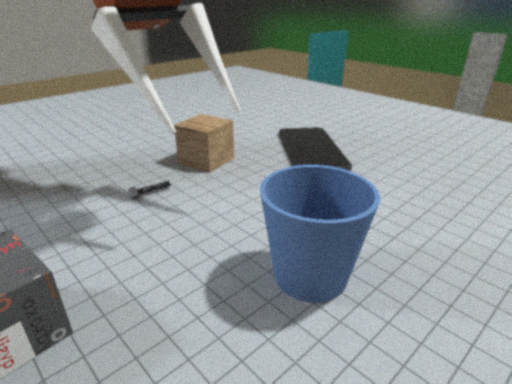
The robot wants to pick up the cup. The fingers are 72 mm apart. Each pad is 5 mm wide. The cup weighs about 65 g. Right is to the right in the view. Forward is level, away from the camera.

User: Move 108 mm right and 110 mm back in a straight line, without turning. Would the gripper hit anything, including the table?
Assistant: No.
